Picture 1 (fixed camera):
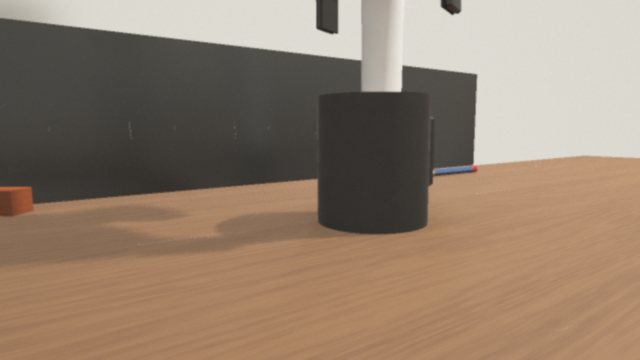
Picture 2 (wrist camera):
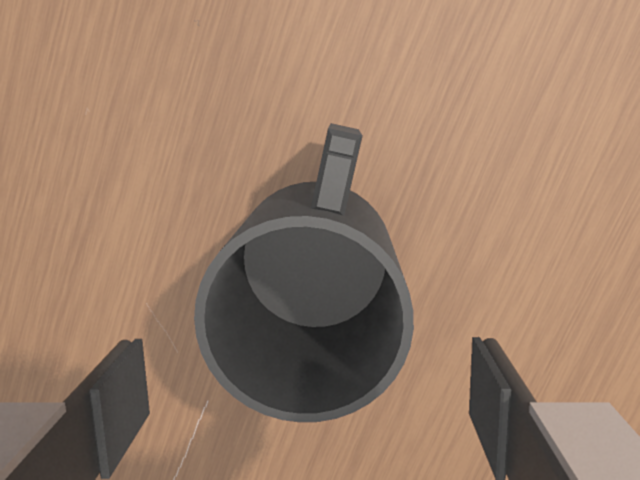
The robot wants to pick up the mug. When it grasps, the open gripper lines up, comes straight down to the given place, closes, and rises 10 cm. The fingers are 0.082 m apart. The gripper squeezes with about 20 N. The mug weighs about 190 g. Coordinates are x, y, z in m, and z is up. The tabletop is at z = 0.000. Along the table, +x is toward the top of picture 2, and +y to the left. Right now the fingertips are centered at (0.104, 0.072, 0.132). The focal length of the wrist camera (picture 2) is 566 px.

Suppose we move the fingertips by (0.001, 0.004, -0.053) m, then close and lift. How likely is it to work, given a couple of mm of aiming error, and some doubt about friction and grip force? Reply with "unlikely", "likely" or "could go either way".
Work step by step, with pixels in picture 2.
Open fingertips: (185, 300) and (422, 298)
Their height above the table: 0.078 m
Way in: clear.
The fingers overlap it by 0.005 m from their tips.
Width at the pads: 0.073 m
Once gripped, the pads press on it head-on.
Weight: about 190 g
Center of mass: (314, 267), 0.002 m horizontally from the middle of where it's gripped
The pads can hold that.
Answer: likely
